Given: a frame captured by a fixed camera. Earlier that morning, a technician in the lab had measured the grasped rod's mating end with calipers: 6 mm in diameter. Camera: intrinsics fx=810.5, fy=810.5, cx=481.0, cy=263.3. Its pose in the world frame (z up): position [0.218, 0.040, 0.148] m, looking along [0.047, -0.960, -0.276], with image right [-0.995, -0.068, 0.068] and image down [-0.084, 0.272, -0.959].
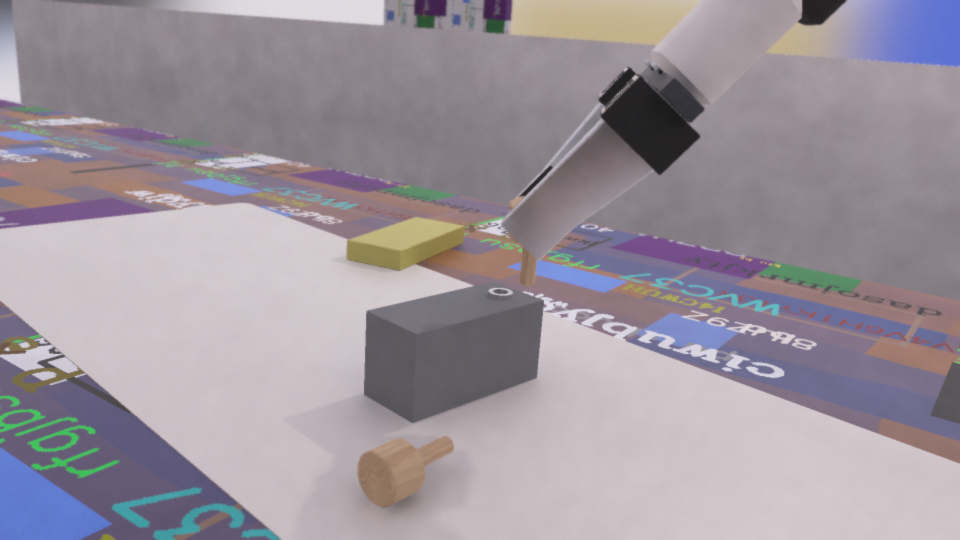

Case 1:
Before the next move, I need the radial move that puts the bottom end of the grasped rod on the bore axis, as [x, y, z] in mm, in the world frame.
[10.5, -24.8, 0.0]
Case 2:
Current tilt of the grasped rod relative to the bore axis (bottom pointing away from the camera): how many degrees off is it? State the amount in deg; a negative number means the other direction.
10
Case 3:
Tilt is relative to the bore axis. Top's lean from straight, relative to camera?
10° toward the camera.
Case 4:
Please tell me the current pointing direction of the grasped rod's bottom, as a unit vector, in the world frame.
[0.00, -0.18, -0.98]
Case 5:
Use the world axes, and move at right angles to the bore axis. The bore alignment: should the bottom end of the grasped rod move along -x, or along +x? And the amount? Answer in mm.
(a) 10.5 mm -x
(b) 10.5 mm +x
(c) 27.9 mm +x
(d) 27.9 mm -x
b
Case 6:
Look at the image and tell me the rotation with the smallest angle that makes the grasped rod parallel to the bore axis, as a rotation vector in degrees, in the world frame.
[10, 0, 0]
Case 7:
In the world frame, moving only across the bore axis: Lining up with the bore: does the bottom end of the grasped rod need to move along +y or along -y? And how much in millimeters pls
24.8 mm -y
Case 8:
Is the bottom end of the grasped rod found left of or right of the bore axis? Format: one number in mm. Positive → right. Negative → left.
10.3
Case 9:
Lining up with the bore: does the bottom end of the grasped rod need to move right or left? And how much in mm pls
10.3 mm left
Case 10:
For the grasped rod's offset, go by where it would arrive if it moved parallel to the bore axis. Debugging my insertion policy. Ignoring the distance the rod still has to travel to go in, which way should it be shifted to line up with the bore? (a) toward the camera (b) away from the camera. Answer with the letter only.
b
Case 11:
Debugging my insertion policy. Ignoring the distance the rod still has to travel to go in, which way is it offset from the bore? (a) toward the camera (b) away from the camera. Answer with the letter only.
a
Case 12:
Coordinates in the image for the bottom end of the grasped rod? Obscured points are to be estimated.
(527, 283)
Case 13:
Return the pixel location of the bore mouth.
(500, 291)
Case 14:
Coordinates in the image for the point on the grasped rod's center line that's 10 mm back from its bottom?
(528, 260)
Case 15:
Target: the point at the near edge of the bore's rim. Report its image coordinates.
(500, 294)
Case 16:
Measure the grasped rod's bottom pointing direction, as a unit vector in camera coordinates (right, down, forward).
[-0.05, 0.89, 0.44]
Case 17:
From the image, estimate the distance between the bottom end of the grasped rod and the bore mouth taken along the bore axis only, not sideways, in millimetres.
12.1
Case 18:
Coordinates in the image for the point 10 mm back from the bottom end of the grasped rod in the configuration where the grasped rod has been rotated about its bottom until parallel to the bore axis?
(529, 258)
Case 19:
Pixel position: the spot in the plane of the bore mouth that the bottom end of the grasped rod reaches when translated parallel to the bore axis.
(524, 313)
